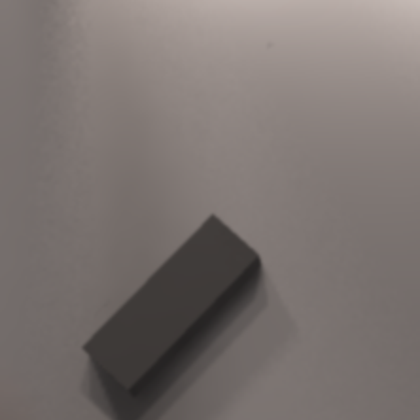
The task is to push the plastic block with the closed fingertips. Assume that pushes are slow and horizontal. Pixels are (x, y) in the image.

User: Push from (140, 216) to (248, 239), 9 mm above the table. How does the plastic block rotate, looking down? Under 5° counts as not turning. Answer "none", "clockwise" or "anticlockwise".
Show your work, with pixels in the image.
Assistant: In the image, it goes mostly right.
The center of mass is at (173, 305).
The push's line passes above the center of mass.
Pushing right, above the center of mass, turns it clockwise.
Answer: clockwise
